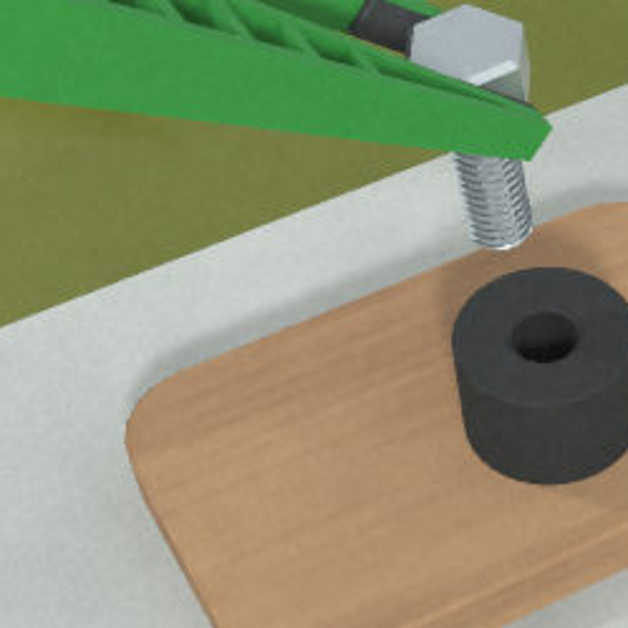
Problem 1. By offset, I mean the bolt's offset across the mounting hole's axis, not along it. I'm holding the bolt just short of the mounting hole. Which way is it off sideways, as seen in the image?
Left.
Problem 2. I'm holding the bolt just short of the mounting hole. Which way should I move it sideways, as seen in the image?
Right.
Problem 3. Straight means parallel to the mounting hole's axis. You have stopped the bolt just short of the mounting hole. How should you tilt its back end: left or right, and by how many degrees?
Right, 4°
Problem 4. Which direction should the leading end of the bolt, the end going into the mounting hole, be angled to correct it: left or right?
left
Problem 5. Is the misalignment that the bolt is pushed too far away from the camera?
Yes
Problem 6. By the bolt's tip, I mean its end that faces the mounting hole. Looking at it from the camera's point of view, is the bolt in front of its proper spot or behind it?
behind
